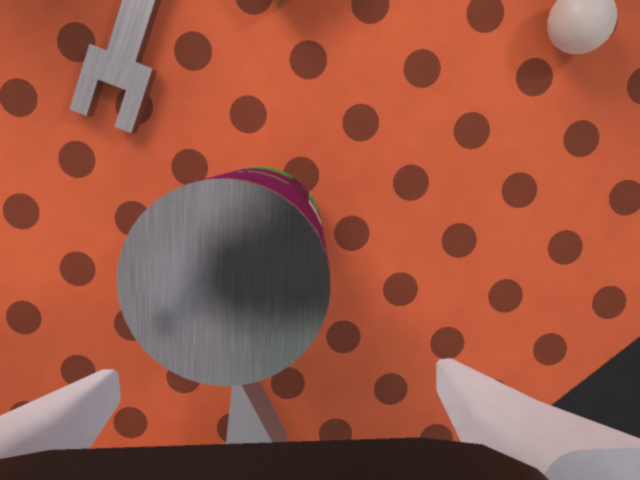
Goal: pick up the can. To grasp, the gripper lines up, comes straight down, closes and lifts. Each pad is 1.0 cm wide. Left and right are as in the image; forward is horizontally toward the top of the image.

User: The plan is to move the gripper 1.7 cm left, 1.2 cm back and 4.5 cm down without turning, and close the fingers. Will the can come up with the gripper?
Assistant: No.
